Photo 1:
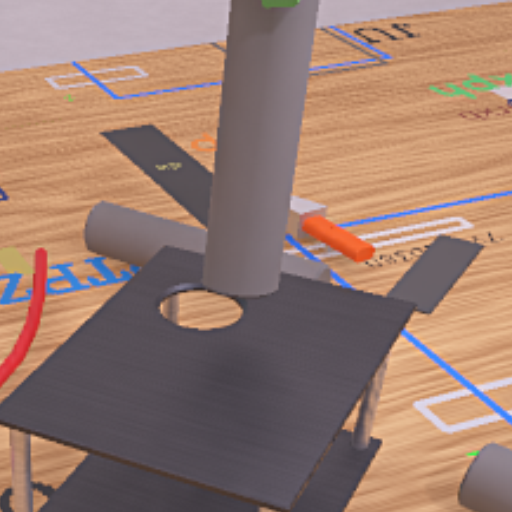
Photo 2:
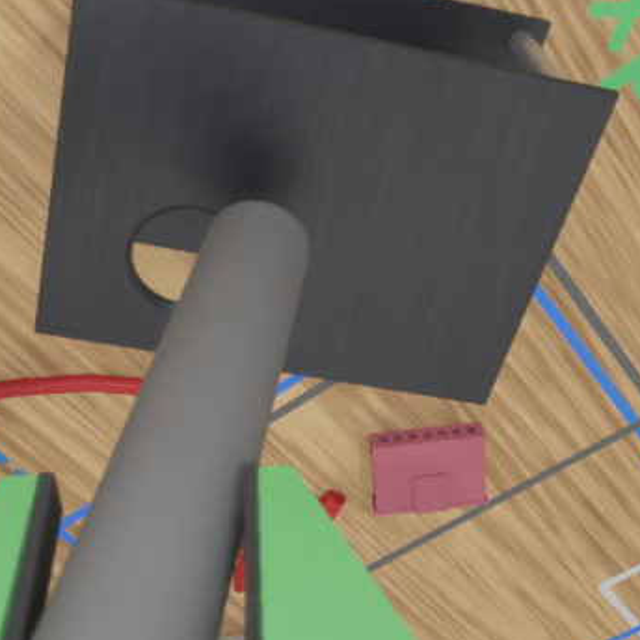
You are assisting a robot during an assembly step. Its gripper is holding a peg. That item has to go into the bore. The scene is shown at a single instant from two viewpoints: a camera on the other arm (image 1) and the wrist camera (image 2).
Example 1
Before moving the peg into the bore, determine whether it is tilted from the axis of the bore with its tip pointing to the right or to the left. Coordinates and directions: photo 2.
Right
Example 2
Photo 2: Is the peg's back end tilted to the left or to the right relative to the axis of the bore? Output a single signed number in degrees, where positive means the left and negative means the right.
10.7
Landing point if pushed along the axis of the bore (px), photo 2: (257, 210)
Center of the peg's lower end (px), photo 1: (239, 288)
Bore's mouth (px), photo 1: (201, 305)
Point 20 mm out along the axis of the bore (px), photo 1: (208, 231)
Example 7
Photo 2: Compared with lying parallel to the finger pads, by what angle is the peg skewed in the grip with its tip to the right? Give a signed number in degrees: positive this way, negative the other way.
10.8
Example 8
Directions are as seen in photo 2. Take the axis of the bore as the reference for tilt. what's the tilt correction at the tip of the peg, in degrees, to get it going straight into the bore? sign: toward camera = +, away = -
-1.5°
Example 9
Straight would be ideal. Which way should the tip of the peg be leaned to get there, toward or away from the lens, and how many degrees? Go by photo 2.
Away from the lens, 1.5°
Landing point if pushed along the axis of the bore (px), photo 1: (233, 336)
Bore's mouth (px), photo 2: (187, 260)
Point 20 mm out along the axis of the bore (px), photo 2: (182, 317)
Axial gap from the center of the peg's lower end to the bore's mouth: 13.1 mm
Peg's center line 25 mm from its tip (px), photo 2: (232, 323)
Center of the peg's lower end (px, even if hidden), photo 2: (258, 244)
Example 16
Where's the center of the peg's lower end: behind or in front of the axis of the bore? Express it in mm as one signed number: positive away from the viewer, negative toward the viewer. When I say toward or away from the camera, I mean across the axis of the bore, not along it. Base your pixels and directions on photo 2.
-11.8
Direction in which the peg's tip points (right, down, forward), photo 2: [0.16, -0.52, 0.84]
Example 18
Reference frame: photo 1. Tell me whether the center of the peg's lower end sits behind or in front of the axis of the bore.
In front
